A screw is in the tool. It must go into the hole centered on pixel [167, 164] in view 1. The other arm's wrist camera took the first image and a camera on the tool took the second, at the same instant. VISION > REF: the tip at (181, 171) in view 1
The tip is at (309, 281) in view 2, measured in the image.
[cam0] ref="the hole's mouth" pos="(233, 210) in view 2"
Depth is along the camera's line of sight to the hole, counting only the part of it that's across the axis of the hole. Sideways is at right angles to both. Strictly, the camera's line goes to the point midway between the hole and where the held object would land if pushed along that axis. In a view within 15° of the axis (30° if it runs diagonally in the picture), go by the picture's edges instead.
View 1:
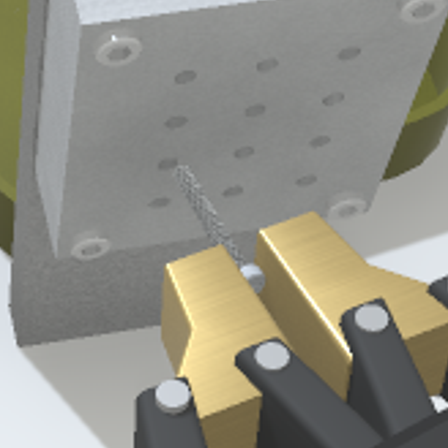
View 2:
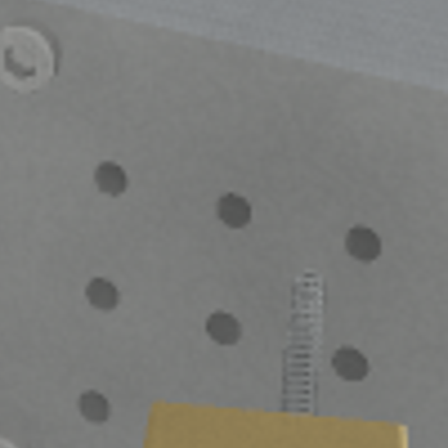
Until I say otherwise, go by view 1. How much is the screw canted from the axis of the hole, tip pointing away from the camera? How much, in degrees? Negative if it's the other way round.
7.5
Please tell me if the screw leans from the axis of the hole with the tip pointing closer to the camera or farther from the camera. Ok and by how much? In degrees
7.5 degrees farther
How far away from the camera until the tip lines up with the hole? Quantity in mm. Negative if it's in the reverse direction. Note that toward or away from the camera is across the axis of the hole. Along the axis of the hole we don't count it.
9.0
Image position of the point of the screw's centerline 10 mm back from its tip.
(208, 217)
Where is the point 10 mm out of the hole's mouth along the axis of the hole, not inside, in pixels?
(181, 217)
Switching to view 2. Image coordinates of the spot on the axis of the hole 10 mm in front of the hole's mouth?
(199, 283)
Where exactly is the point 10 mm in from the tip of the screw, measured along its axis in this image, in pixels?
(299, 389)
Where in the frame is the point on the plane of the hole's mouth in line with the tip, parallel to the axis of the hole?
(327, 231)
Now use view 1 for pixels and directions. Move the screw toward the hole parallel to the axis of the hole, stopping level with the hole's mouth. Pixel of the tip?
(171, 134)
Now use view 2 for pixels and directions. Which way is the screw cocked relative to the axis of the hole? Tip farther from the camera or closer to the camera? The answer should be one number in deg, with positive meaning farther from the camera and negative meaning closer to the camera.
-7.2
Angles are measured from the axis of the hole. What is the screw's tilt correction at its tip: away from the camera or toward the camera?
The tip needs 7.2° away from the camera.
